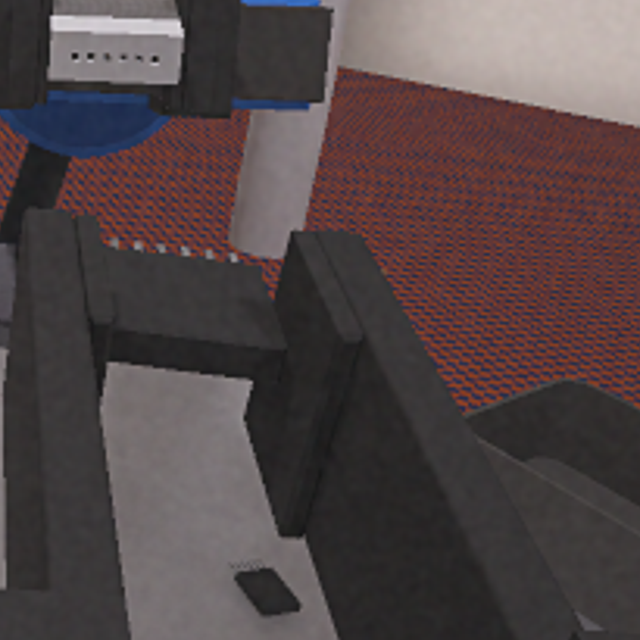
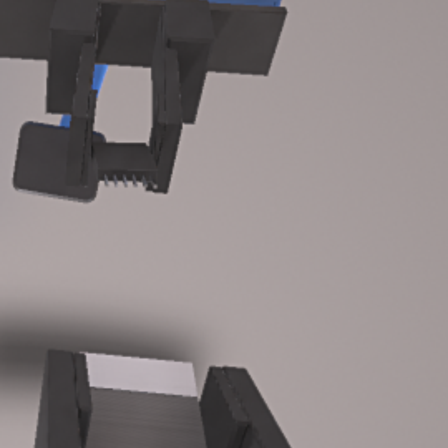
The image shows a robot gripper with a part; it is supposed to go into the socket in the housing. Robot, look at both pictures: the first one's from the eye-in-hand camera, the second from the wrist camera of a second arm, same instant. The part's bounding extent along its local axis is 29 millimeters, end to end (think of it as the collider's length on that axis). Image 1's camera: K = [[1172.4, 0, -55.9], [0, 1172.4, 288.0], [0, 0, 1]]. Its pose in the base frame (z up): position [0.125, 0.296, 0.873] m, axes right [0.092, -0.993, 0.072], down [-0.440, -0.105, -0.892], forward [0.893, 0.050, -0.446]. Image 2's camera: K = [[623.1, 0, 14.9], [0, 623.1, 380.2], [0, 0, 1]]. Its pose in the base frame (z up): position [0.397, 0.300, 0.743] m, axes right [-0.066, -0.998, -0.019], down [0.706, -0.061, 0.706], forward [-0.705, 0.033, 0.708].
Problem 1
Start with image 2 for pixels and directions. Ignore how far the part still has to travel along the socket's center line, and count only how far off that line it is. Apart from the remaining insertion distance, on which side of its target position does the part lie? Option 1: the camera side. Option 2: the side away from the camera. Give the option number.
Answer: 2
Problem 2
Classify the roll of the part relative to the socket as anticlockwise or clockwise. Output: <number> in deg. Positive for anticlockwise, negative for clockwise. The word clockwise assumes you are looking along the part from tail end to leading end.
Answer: -3
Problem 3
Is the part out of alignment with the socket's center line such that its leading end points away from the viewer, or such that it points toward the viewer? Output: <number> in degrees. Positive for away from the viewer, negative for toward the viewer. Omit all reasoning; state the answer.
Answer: -8
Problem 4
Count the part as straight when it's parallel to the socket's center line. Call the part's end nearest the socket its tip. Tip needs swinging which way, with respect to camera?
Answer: Away from the camera.
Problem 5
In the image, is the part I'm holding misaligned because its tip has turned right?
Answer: Yes
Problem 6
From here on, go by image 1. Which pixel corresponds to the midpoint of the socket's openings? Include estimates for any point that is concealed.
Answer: (115, 57)
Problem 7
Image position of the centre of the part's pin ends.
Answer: (172, 249)
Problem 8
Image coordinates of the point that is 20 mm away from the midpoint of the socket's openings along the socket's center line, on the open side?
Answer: (119, 101)
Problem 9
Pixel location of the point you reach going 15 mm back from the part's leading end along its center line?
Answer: (179, 296)
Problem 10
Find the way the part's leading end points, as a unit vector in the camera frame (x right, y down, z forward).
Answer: [0.14, -0.34, 0.93]
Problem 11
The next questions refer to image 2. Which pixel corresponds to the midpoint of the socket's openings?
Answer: (131, 372)
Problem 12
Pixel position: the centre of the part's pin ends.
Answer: (131, 186)
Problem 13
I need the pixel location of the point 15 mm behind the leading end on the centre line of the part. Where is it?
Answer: (124, 165)
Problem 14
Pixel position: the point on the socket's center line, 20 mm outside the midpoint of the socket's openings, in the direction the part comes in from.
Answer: (125, 302)
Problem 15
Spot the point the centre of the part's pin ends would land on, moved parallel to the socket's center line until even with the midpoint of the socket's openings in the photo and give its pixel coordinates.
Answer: (152, 378)
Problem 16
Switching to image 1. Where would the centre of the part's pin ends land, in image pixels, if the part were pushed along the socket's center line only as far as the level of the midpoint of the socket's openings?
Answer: (142, 52)
